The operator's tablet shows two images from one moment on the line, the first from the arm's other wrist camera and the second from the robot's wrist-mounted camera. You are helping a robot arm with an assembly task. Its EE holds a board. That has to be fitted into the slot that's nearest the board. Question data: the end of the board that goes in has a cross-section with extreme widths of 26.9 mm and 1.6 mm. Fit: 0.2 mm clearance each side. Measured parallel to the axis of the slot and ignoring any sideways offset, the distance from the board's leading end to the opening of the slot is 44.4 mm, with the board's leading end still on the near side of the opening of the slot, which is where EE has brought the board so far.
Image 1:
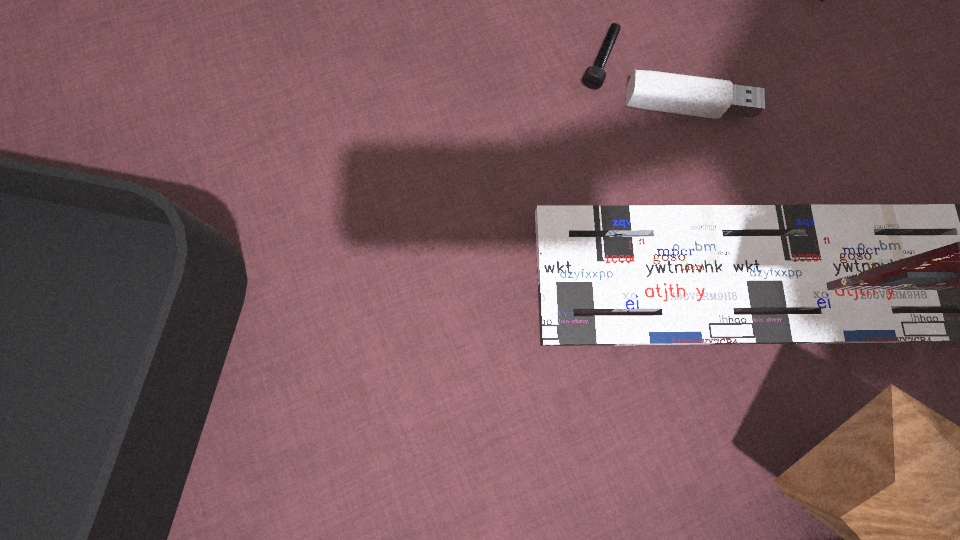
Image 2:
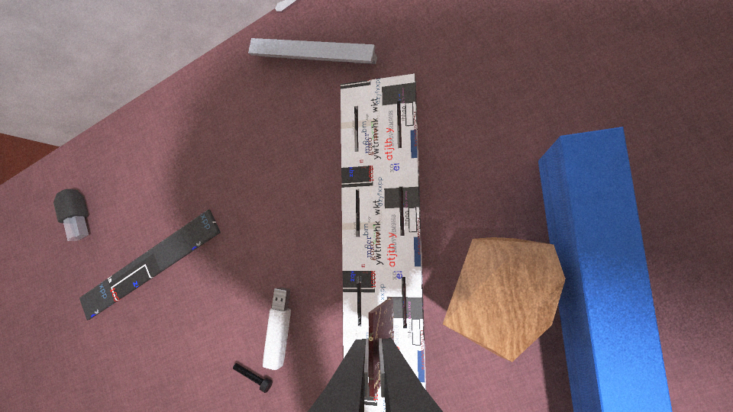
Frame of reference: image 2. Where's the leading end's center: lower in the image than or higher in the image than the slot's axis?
lower
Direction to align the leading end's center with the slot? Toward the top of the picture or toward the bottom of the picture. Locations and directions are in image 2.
up
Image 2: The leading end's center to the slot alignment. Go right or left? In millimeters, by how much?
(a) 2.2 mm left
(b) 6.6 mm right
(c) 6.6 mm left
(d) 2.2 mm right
a
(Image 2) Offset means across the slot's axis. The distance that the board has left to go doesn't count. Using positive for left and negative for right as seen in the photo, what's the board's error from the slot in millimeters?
-2.2 mm
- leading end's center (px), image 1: (887, 286)
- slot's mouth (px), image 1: (777, 310)
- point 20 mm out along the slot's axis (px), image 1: (824, 298)
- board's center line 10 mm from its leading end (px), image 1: (929, 275)
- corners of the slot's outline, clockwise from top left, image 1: (733, 307), (820, 307), (822, 313), (734, 314)
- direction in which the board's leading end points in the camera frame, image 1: [-0.02, 0.25, 0.97]
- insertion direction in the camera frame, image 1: [-0.02, 0.25, 0.97]
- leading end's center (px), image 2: (392, 329)
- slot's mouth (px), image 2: (404, 302)
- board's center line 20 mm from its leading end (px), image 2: (381, 342)
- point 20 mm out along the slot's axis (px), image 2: (397, 309)
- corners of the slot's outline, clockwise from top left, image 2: (401, 276), (405, 276), (406, 328), (403, 328)
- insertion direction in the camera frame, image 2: [0.27, 0.09, 0.96]
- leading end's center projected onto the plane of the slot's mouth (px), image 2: (408, 310)
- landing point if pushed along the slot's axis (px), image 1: (765, 317)
